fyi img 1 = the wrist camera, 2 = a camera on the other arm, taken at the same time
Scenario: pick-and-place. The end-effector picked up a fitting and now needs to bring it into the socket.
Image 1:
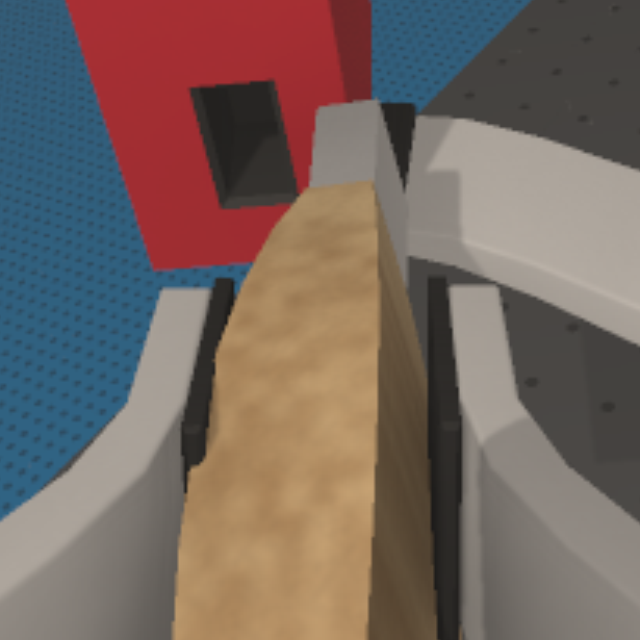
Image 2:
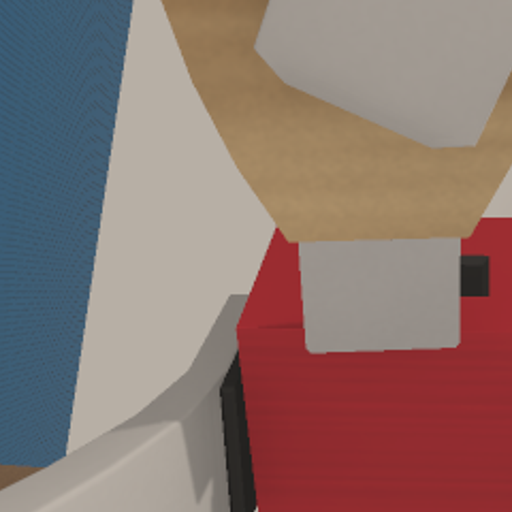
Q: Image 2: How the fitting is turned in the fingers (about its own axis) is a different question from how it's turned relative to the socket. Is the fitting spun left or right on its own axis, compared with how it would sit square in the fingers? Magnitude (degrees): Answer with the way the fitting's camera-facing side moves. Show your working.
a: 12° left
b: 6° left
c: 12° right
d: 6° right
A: Across its leading end, its midline runs from x=312, y=336 to x=454, y=331
Square in the fingers, that would run from x=314, y=328 to x=453, y=339
So it's rolled about 12° right
So: c
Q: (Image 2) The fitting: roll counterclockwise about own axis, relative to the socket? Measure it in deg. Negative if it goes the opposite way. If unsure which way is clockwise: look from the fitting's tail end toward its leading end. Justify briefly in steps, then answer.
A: Across its leading end, its midline runs from x=312, y=336 to x=454, y=331
Matched to the socket, that would run from x=313, y=332 to x=454, y=334
So it's rolled about 6° counterclockwise
So: 6
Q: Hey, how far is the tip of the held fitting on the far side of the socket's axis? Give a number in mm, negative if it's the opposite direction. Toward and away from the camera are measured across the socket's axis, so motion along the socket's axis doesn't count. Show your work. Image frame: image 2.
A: Image 2: leading end at x=383, y=333, socket at x=412, y=274
Image 1: leading end at x=364, y=153, socket at x=246, y=147
Let g be the gap along the axis, d the offset away from image 2's camera, and s the offset to the right in image 2
s ≈ -2.9 mm
In image 2 it looks -5.4 mm out along the axis: 0.84 g + 0.53 d + 0.01 s = -5.4
In image 1 it looks 10.9 mm across the axis (right is positive): -0.94 d - 0.33 s = 10.9
Solving: g = 0.3 mm, d = -10.6 mm
So: -10.6
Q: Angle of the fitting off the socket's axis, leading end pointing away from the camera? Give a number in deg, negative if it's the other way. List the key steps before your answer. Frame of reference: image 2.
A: If it were straight, the fitting would be seen about 54° from end-on
It's seen about 56° from end-on
Its tail end leans 56 - 54 = 2° away from the camera, so its leading end points towards the camera
So: -2
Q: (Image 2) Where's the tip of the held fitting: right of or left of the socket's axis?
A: Left
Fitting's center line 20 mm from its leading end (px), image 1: x=354, y=323
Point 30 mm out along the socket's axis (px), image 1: x=222, y=417
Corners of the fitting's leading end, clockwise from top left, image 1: x=319, y=106, x=378, y=98, x=406, y=198, x=351, y=205
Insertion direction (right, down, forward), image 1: [-0.02, -0.65, 0.76]
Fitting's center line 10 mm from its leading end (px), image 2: x=380, y=237
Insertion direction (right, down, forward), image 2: [-0.01, 0.89, 0.45]
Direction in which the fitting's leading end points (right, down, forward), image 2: [-0.01, 0.91, 0.42]
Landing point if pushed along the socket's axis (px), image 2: x=383, y=336
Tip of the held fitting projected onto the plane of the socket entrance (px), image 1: x=364, y=151
